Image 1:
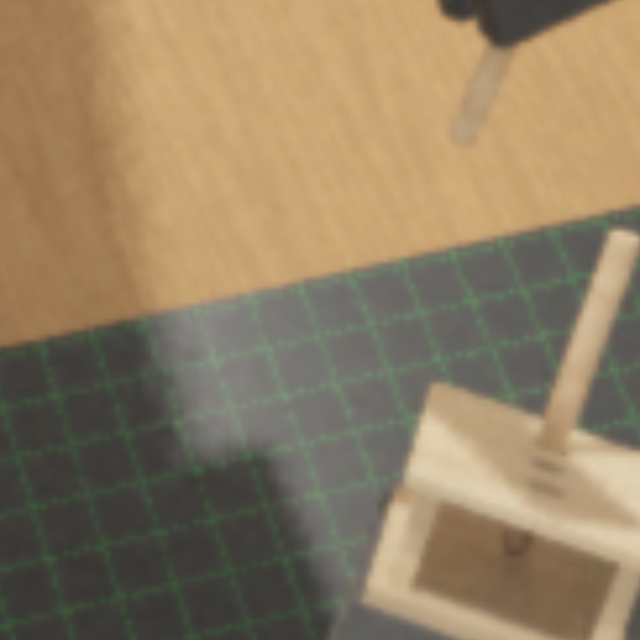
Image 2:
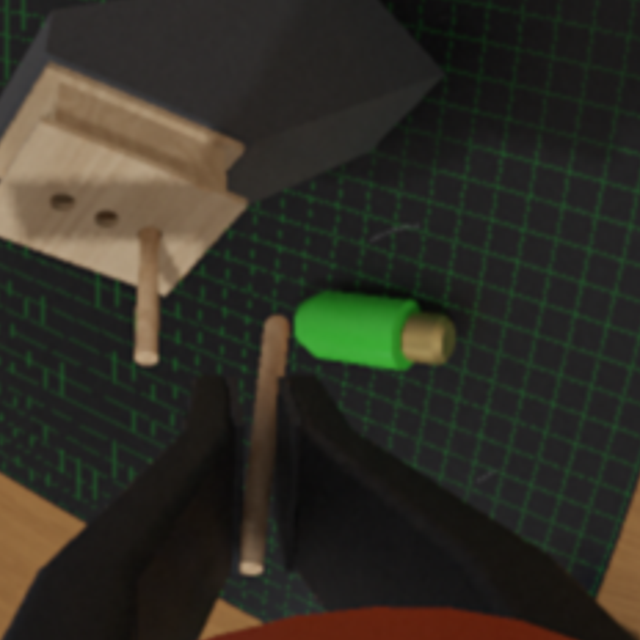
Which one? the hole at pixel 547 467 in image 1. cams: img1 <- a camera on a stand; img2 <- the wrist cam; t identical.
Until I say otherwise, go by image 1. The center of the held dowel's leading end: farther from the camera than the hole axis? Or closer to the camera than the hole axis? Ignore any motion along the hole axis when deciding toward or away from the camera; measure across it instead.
Farther
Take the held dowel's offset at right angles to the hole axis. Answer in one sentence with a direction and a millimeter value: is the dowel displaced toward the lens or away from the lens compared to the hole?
It is displaced 21.5 mm away from the lens.
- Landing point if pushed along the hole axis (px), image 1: x=383, y=362
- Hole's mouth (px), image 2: x=106, y=219
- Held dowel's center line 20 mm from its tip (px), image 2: x=266, y=417
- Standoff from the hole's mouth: 32.6 mm
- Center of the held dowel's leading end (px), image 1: x=458, y=145
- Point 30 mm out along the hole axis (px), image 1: x=625, y=254
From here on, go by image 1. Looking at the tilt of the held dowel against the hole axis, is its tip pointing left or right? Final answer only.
Left
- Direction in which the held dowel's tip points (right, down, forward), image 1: [-0.32, 0.88, 0.35]
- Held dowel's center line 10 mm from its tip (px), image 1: x=487, y=80
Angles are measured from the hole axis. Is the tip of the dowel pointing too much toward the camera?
No
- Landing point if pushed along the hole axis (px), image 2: x=266, y=183
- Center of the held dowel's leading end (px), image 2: x=277, y=318
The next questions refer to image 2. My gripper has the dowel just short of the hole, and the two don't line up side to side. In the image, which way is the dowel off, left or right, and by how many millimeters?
Right, 31.5 mm
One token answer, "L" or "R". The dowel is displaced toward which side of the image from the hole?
R
